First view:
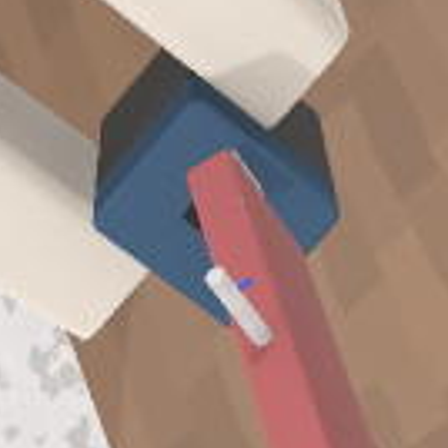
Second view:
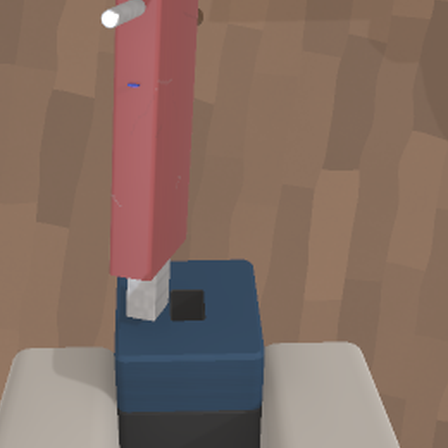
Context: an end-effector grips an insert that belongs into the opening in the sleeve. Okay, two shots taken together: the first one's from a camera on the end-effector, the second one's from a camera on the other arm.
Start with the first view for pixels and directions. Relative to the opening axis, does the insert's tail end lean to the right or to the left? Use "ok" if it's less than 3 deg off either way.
Right
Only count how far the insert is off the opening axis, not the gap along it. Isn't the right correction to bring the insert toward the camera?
No
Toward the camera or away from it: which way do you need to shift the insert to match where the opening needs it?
Away
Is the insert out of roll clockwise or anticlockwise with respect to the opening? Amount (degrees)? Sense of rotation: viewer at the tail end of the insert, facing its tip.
Clockwise, 18 deg
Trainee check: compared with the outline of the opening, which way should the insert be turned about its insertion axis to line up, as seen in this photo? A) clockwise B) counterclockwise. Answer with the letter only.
B
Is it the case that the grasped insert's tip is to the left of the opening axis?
No
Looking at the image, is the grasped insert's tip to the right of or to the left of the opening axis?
Right
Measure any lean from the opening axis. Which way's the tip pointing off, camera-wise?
Toward the camera.
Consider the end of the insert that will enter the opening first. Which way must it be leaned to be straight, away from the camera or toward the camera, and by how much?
Away from the camera, 12°
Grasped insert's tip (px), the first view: [232, 176]
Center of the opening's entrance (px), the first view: [217, 220]
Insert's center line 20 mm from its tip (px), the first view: [284, 328]
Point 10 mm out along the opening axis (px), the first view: [220, 269]
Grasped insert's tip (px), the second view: [147, 310]
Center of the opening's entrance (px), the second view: [187, 304]
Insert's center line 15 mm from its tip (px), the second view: [153, 147]
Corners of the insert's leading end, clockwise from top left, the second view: [140, 298], [168, 303], [154, 321], [125, 316]
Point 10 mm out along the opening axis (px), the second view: [186, 212]
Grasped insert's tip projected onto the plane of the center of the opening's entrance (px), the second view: [147, 315]
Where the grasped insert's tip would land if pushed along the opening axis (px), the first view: [232, 173]
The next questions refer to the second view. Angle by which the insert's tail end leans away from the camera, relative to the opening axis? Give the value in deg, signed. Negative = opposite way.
13
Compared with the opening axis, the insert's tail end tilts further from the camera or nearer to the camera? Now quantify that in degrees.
Further, 13 deg
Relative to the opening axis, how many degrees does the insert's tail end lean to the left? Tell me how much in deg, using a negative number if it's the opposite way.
-3
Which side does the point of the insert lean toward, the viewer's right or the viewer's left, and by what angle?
The viewer's left, 3°
